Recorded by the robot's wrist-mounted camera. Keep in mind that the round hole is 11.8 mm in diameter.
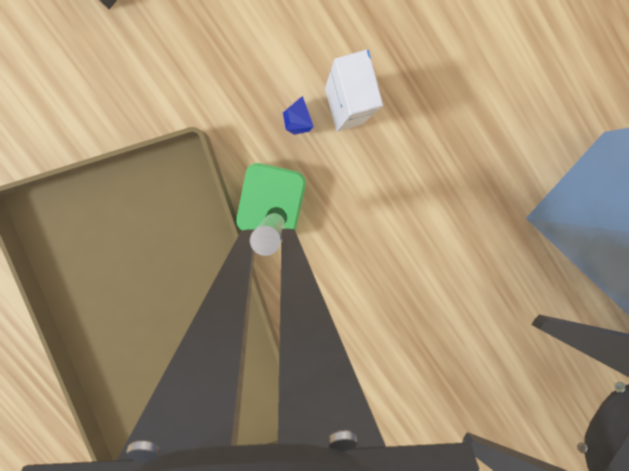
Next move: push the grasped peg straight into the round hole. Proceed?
Yes. It's lined up and straight, so push it straight in.
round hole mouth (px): [276, 217]
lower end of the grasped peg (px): [274, 223]
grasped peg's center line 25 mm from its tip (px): [271, 228]
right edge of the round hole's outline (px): [287, 217]
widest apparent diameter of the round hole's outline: 21 px
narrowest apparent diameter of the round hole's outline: 21 px
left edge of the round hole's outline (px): [266, 217]
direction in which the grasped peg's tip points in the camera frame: [-0.05, -0.12, 0.99]

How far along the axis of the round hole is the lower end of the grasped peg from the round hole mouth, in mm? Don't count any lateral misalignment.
Hard to tell when looking along the axis: probably 13 to 36 mm. A look from the side would help.
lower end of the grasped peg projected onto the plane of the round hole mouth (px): [276, 218]
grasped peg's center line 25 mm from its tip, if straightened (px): [271, 228]
